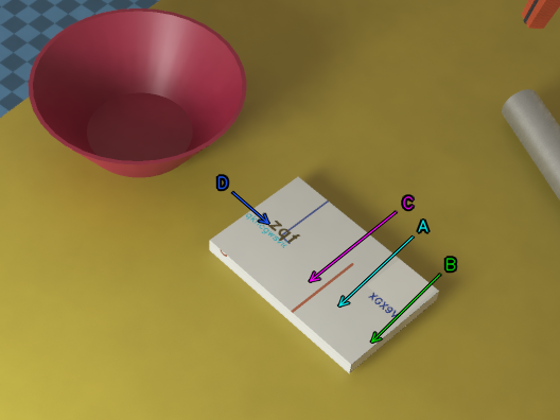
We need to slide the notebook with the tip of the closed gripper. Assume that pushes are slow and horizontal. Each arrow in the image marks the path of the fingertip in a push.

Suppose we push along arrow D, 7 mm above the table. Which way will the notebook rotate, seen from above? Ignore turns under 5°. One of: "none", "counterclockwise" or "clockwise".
none
